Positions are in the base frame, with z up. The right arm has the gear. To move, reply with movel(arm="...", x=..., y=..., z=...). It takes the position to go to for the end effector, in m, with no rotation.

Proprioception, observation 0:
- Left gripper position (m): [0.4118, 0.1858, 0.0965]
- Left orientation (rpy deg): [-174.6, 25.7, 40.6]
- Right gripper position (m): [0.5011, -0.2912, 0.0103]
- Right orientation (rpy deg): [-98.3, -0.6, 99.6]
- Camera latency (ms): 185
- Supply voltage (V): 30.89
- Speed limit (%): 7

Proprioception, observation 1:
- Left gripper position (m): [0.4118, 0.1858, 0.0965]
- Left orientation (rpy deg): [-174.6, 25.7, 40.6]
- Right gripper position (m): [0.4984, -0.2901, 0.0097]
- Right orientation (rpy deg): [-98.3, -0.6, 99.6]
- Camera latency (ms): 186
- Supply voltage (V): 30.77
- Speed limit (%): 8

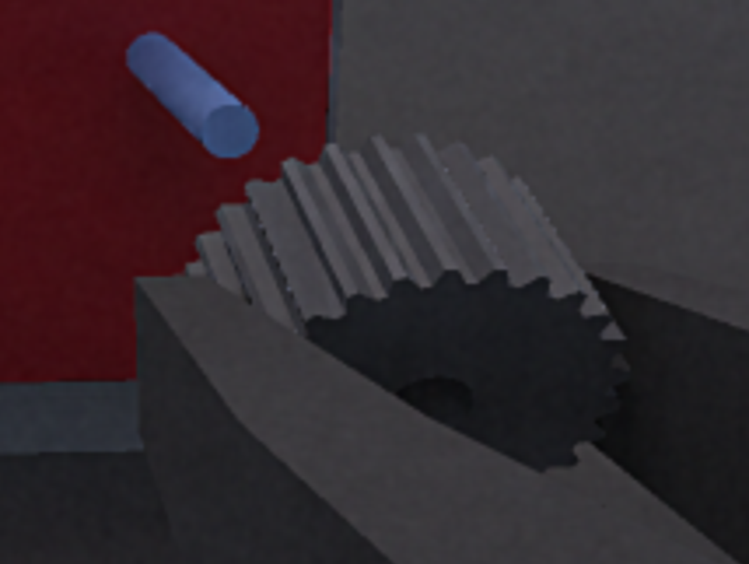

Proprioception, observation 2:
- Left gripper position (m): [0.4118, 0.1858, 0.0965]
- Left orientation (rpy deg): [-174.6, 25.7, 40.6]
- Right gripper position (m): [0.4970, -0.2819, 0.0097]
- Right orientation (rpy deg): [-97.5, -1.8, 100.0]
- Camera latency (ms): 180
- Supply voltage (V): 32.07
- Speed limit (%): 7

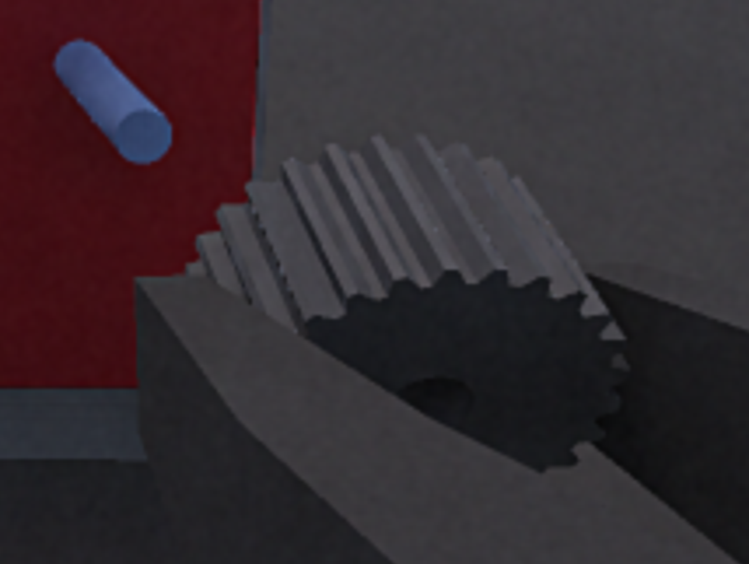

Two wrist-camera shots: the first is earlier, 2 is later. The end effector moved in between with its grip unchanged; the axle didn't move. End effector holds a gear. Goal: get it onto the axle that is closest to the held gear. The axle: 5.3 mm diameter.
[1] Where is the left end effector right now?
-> [0.4118, 0.1858, 0.0965]
